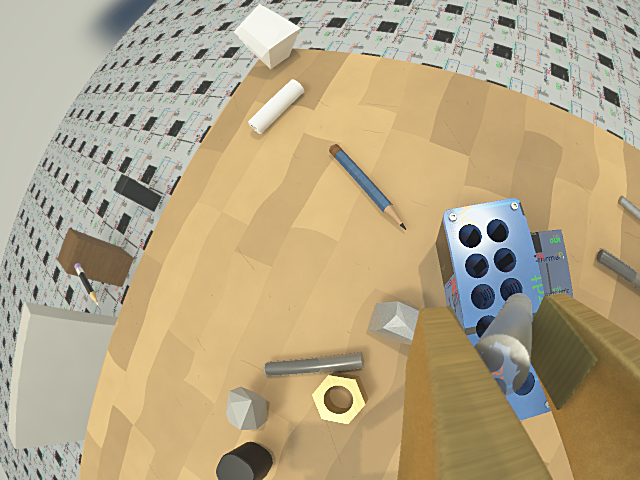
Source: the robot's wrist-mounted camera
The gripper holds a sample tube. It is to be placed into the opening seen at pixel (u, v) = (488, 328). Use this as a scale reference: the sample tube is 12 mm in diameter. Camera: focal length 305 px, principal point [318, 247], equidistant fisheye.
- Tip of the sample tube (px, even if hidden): [518, 307]
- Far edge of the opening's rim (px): [500, 326]
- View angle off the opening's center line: 15°
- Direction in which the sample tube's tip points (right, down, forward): [0.64, 0.04, 0.77]
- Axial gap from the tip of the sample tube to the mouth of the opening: 41.9 mm
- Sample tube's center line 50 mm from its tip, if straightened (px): [582, 291]
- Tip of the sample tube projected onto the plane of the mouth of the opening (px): [491, 313]
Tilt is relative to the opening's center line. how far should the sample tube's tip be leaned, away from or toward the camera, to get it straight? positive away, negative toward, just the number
-24°
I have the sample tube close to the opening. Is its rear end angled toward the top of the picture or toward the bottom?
Bottom
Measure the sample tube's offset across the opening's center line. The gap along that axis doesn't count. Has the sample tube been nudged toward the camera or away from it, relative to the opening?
Away from it
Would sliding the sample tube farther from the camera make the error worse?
Yes
